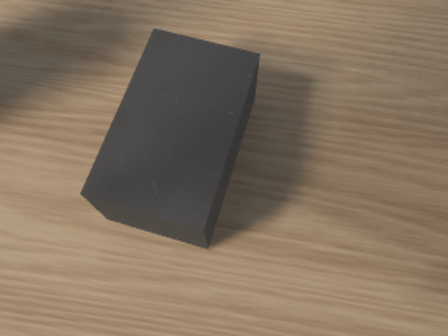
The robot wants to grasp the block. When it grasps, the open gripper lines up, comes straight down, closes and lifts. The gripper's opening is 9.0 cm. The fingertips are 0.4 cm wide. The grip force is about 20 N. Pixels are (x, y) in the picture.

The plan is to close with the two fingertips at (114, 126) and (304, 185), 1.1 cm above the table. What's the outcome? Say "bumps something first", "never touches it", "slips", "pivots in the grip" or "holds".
holds
